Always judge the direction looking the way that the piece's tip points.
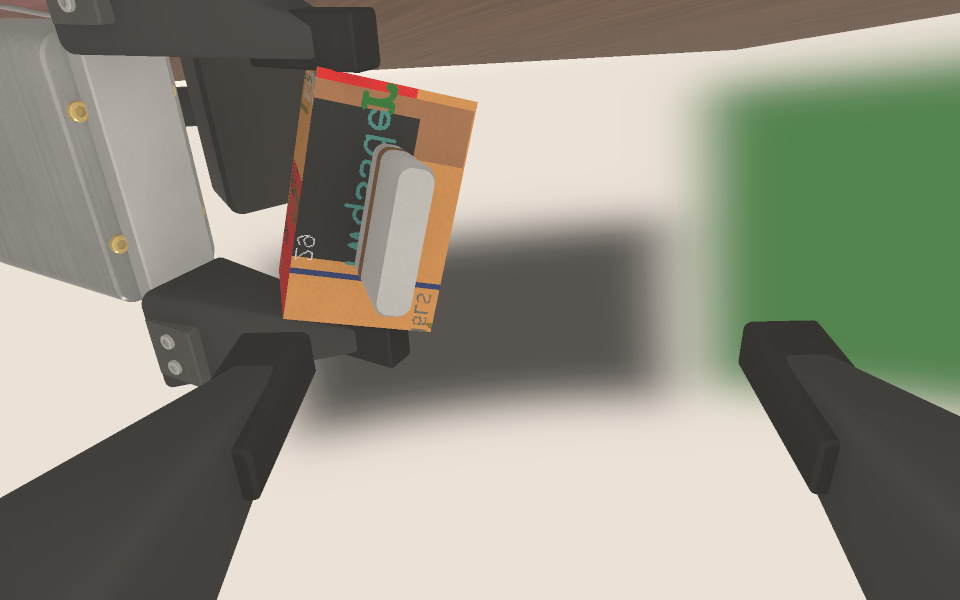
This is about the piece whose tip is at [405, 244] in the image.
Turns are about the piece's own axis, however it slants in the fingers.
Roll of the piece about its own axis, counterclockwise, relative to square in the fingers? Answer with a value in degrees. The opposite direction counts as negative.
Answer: 17.1
